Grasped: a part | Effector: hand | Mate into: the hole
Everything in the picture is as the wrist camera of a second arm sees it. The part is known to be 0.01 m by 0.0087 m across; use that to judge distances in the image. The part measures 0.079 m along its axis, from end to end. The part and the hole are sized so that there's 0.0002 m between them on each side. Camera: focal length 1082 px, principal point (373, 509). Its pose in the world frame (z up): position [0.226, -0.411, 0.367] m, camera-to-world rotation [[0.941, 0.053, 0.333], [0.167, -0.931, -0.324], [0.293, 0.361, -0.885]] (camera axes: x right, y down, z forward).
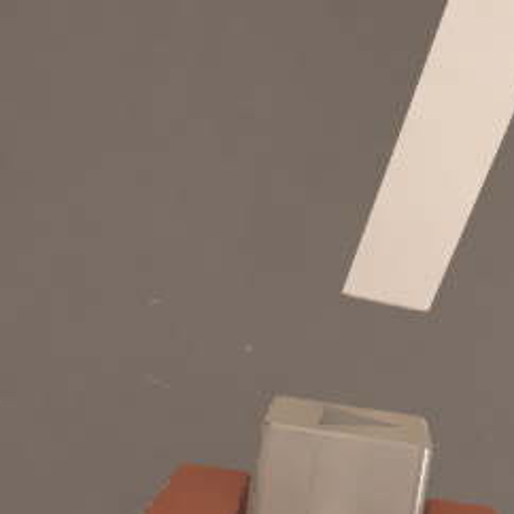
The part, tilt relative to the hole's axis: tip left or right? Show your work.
Tip at (379, 292)
20 mm back along its center line: (445, 123)
If it were straight, that would be at (408, 101)
The difference has a component of 38.5 px right
At about 9.8 px/mm, that's 38.5 / 9.8 = 3.9 mm
Its rear end leans asin(3.9 / 20) = 11° that way, so its tip points left
Answer: left

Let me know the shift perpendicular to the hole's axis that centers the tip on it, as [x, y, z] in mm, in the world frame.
[-2.1, 0.1, 2.2]

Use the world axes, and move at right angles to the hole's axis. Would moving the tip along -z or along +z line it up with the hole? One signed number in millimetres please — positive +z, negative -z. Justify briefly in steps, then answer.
Move right ≈ -1.3 mm, along [0.95, 0.02, 0.32]
Move to the far side ≈ -2.8 mm, along [0.32, -0.06, -0.95]
z: -1.3 × 0.32 + -2.8 × -0.95 = 2.2 mm
Answer: 2.2

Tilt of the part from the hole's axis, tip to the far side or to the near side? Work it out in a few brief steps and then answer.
If it were straight, the part would be seen about 86° from end-on
It's seen about 62° from end-on
Its rear end leans 86 - 62 = 24° to the near side, so its tip points to the far side
Answer: far side

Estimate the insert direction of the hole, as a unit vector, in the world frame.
[0.00, -1.00, 0.06]

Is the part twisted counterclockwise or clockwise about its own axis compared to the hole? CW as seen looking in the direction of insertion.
clockwise

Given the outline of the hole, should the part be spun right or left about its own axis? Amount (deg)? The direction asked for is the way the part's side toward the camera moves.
15 degrees right

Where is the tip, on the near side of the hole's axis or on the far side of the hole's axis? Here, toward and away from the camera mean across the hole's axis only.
far side
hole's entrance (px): (349, 418)
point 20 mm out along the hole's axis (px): (376, 235)
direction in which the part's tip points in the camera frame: [-0.32, 0.71, 0.63]
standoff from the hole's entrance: 14.0 mm
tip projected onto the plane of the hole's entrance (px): (361, 415)
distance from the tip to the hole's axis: 3.0 mm
